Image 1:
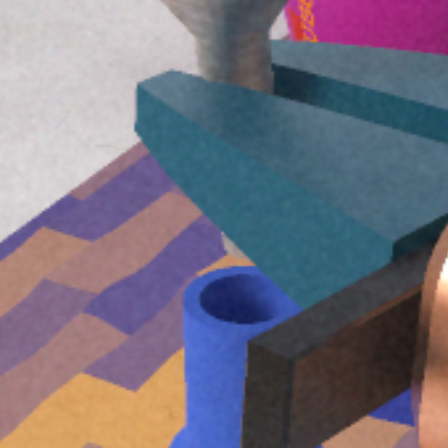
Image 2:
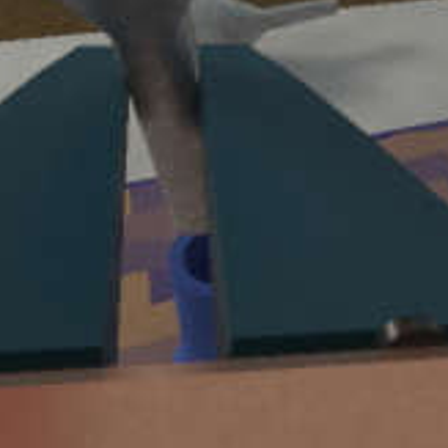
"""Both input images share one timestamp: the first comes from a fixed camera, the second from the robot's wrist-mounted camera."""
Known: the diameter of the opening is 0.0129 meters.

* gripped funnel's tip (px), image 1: [252, 242]
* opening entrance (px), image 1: [244, 298]
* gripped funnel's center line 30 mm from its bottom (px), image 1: [233, 50]
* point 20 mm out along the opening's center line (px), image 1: [243, 175]
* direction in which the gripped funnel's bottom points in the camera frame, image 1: [0.00, 0.73, 0.68]
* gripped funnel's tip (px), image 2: [198, 215]
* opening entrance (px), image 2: [222, 253]
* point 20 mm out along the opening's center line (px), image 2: [211, 156]
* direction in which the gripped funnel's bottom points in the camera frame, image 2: [0.16, 0.85, 0.50]
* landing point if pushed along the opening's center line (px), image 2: [206, 273]
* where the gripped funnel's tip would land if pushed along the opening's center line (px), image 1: [252, 316]

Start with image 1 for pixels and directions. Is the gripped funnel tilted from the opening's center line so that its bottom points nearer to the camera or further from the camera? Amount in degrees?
further, 4°

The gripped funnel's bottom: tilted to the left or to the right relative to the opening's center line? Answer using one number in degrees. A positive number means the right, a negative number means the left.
4

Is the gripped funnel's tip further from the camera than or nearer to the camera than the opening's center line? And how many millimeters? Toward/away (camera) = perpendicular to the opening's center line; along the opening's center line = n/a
nearer, 4.5 mm
